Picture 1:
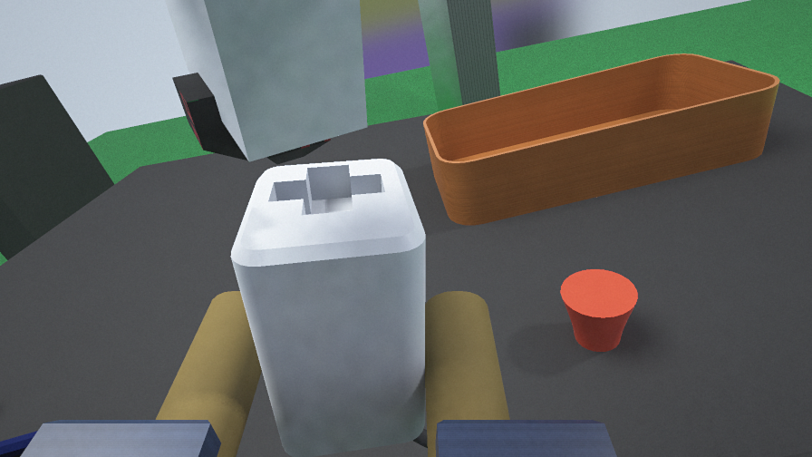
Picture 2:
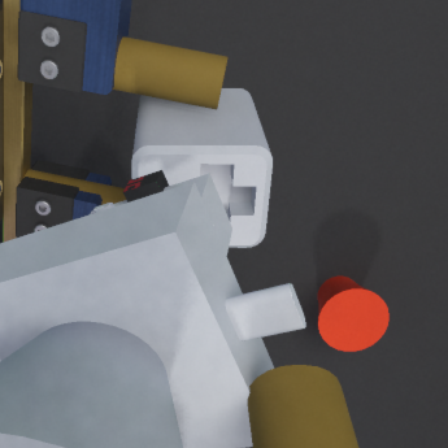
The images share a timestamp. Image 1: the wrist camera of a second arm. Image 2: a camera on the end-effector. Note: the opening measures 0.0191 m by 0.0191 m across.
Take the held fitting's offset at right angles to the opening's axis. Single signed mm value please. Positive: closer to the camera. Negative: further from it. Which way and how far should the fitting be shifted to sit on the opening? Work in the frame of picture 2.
-6
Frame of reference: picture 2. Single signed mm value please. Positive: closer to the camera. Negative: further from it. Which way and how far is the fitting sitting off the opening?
6
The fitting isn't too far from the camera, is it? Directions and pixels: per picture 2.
No, it isn't.
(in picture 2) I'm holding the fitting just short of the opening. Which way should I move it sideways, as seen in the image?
Right.
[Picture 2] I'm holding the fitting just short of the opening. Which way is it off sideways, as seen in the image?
Left.
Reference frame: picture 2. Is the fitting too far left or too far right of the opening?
left
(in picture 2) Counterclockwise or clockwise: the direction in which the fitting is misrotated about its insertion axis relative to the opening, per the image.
counterclockwise
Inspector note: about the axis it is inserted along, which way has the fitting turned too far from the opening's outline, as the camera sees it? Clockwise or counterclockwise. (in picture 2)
counterclockwise
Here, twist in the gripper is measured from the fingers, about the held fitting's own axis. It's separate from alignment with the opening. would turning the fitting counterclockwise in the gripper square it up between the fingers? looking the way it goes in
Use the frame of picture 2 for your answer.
no
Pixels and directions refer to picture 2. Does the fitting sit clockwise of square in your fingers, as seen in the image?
No
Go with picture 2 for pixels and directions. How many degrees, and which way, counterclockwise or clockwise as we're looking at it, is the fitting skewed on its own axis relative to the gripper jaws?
24 degrees counterclockwise
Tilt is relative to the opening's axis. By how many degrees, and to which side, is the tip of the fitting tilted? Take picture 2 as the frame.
11° to the right
